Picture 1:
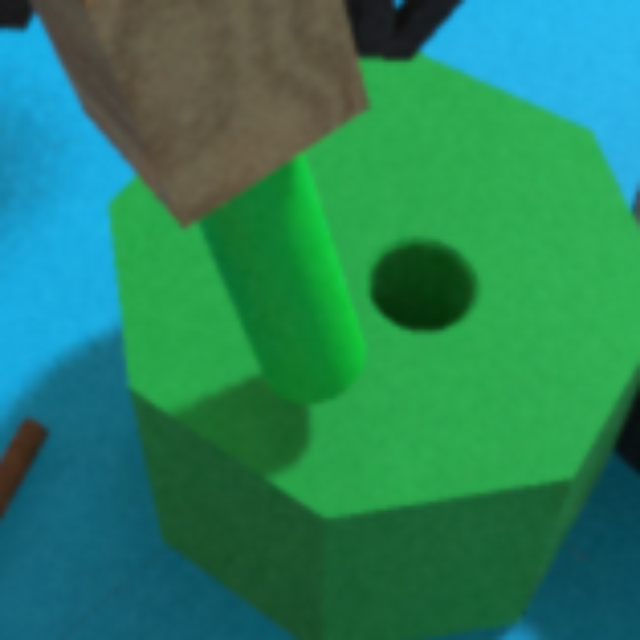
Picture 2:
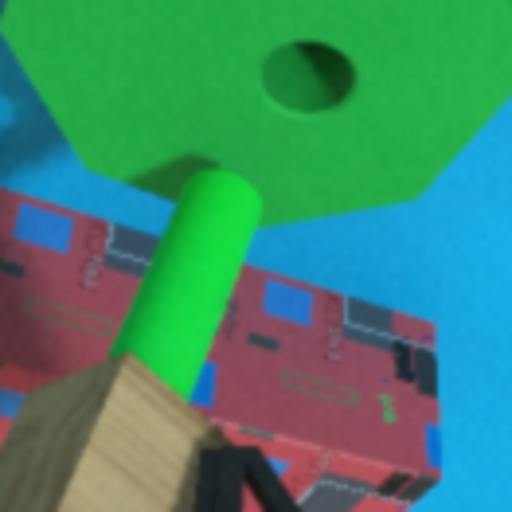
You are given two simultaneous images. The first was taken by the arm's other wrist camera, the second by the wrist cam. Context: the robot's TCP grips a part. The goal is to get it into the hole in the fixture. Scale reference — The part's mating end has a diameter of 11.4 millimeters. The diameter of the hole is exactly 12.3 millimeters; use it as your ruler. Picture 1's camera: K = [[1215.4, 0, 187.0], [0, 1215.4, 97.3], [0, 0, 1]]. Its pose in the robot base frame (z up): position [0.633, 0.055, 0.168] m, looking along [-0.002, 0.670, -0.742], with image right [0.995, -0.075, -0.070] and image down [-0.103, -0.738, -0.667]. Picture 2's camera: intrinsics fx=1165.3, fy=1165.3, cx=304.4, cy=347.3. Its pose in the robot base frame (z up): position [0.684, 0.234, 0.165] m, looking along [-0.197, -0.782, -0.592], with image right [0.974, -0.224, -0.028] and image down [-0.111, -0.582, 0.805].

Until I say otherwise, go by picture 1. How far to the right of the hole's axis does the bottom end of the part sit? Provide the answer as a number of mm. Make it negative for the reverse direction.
-11.3
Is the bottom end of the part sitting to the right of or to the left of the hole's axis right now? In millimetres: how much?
11.3 mm left
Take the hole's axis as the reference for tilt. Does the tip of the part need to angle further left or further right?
Further left
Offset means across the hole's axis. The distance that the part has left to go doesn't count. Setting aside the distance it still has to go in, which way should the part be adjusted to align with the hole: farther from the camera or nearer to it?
Farther
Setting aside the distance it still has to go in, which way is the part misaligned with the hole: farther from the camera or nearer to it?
Nearer
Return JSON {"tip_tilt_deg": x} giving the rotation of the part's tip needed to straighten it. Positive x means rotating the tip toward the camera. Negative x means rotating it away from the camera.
{"tip_tilt_deg": -2}
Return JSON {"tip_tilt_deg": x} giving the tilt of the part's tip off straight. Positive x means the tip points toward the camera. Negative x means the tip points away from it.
{"tip_tilt_deg": 2}
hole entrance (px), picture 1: (420, 284)
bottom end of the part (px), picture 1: (312, 357)
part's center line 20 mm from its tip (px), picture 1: (270, 242)
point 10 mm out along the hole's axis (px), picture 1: (426, 235)
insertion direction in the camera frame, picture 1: [0.07, 0.67, 0.74]
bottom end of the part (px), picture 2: (223, 200)
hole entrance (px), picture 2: (307, 81)
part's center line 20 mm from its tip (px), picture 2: (179, 304)
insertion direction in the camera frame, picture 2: [0.03, -0.81, 0.59]
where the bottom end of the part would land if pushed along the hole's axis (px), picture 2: (226, 162)
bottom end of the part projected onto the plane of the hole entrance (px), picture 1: (312, 390)
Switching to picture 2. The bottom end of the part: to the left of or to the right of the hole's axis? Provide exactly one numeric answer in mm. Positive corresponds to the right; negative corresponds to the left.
-10.3
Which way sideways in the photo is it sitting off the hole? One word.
left
